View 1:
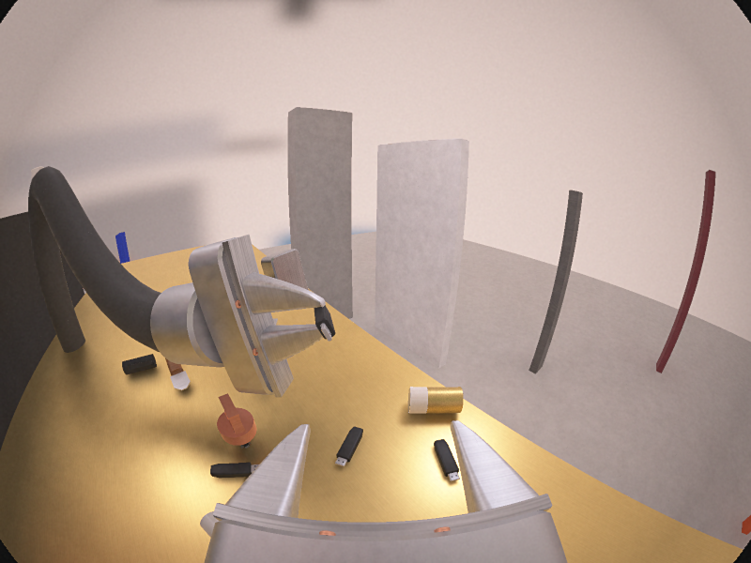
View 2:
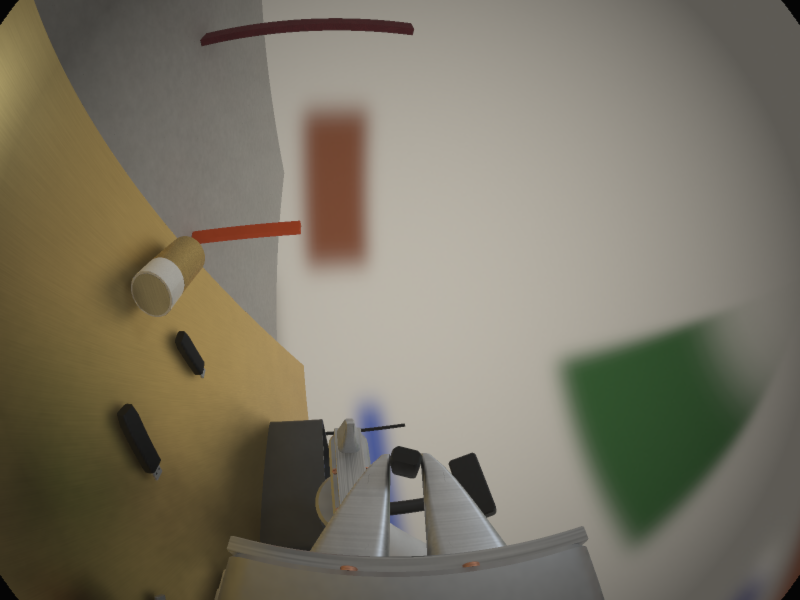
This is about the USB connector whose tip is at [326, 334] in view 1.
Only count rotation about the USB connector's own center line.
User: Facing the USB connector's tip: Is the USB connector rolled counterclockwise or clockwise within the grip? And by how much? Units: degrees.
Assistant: counterclockwise, 16°
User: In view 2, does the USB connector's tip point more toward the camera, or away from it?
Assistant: away
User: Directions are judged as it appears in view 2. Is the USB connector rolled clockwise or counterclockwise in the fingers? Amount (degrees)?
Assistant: clockwise, 16°
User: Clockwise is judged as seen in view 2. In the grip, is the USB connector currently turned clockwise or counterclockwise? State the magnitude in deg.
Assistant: clockwise, 16°
